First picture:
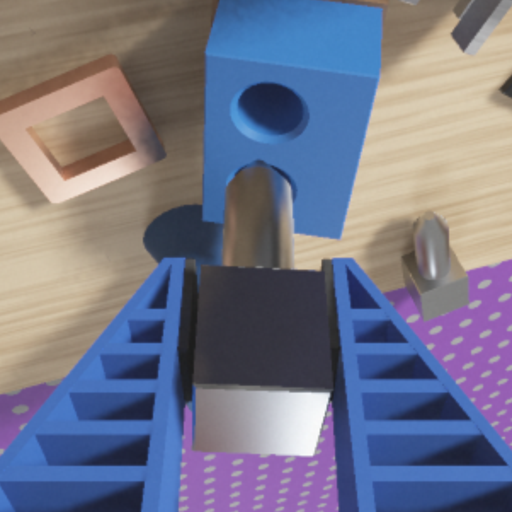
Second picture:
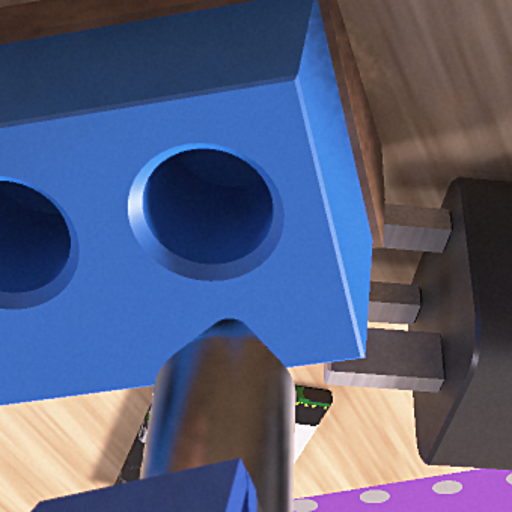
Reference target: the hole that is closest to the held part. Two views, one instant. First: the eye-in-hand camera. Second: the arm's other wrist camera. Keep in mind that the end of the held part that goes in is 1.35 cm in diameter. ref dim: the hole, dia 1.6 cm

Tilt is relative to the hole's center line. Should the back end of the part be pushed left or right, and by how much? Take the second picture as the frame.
Left, 5.4°
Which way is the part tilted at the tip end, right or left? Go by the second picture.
Left
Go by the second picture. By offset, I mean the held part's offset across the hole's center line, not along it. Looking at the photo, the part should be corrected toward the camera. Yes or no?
No
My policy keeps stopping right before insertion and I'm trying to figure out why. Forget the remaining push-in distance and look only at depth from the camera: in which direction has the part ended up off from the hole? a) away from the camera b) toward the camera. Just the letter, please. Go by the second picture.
b
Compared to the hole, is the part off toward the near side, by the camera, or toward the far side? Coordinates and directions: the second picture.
Toward the near side, 3 mm.
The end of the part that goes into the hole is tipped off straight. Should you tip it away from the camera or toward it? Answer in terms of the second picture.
away
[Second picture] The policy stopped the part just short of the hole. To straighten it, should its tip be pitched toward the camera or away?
Its tip should be pitched away from the camera.
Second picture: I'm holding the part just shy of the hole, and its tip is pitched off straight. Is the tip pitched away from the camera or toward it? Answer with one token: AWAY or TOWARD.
TOWARD
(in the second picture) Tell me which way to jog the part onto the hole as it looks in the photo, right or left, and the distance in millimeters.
Left, 6 millimeters
